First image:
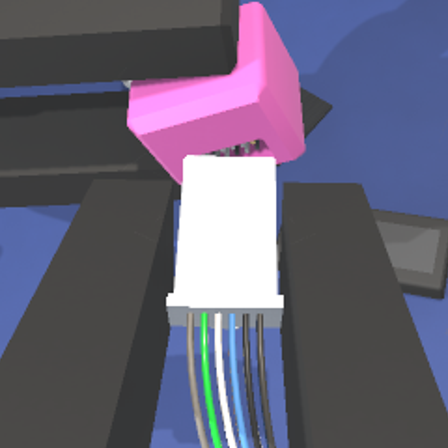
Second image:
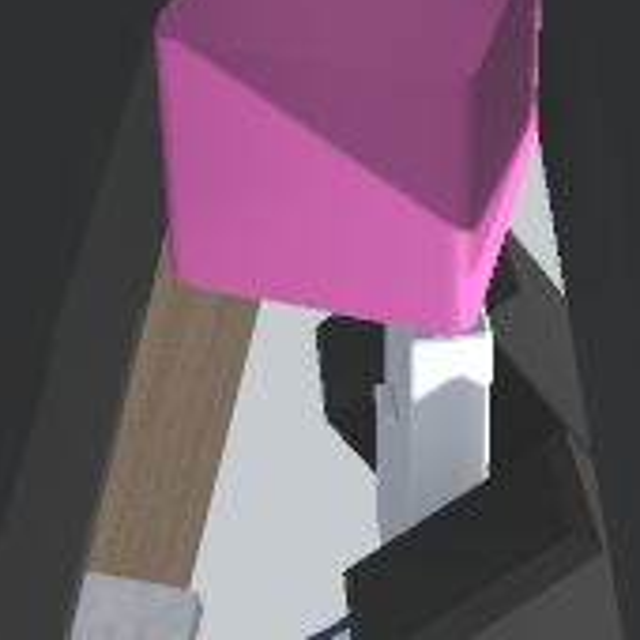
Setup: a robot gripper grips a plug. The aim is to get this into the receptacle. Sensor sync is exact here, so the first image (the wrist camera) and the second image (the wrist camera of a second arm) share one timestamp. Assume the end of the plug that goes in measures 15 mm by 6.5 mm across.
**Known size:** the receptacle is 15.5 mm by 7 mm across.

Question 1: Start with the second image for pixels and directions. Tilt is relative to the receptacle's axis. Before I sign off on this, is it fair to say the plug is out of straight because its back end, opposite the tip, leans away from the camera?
No

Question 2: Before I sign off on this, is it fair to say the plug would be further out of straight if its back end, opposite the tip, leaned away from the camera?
No

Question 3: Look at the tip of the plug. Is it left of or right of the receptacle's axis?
Right

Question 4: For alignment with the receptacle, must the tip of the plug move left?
Yes

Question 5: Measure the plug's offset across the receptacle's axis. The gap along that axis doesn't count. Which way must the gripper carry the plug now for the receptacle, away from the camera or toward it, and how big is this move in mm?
Toward the camera, 1 mm.

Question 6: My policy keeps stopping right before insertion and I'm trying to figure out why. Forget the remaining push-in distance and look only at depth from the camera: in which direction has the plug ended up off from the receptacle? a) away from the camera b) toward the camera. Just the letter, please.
a

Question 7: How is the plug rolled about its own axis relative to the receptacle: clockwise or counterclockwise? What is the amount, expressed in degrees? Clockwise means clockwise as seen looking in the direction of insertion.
Clockwise, 24°

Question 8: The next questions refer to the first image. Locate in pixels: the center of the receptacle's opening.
(230, 159)

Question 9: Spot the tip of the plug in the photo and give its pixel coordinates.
(229, 166)

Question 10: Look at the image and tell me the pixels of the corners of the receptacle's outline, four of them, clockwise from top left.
(183, 159), (262, 138), (276, 159), (200, 179)

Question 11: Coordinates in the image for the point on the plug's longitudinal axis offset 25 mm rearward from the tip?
(225, 307)

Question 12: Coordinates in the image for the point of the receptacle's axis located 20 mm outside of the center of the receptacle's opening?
(231, 256)

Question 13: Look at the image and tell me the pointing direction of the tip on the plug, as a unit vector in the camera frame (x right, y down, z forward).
[0.00, -0.78, 0.62]

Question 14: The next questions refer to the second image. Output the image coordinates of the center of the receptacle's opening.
(320, 201)

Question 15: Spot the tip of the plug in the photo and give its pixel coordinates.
(435, 275)

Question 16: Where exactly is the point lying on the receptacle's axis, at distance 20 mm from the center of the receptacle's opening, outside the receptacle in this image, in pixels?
(327, 401)

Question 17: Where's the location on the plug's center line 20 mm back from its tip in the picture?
(433, 472)

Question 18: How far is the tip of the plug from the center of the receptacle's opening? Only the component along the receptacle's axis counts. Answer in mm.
8 mm

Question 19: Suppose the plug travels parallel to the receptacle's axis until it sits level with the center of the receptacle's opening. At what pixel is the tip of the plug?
(435, 191)

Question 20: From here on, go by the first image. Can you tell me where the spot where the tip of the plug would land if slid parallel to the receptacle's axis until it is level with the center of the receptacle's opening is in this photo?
(229, 128)
